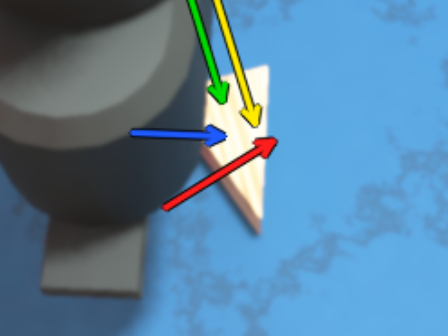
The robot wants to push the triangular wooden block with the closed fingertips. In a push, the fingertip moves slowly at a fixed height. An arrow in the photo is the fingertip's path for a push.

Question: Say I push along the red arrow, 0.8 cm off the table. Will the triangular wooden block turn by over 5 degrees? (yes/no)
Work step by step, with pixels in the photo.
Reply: The push goes from (165, 207) to (272, 141).
In the photo, it goes mostly right.
The center of mass is at (232, 134).
The push's line passes below the center of mass.
Pushing right, below the center of mass, turns it counterclockwise.
Answer: yes
